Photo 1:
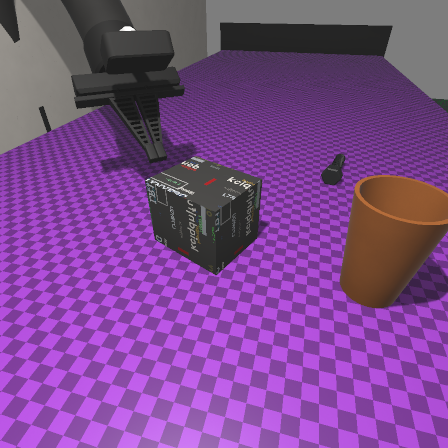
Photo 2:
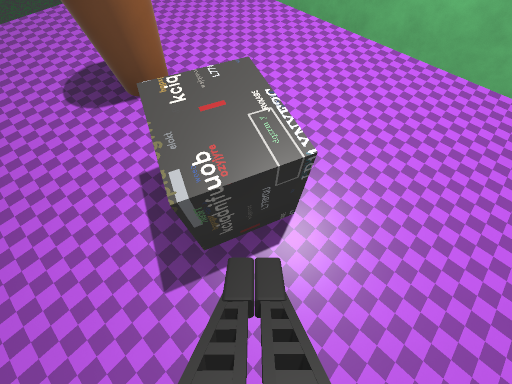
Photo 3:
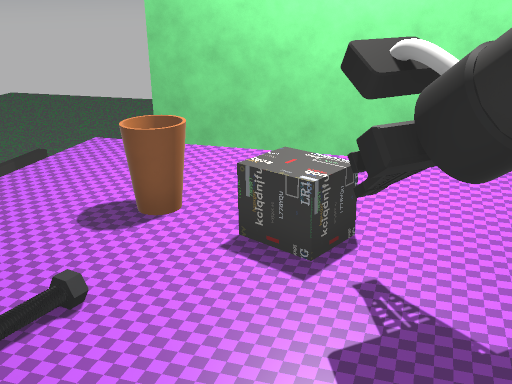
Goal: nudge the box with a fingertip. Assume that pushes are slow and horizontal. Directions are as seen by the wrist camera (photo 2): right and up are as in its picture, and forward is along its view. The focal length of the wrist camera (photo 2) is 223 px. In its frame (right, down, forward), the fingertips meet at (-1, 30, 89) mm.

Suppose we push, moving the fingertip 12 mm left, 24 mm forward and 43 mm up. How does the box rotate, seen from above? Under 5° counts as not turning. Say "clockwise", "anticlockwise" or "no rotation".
no rotation

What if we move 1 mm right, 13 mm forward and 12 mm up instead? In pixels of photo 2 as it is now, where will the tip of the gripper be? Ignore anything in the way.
(255, 230)

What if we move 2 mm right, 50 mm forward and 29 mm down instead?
(257, 285)
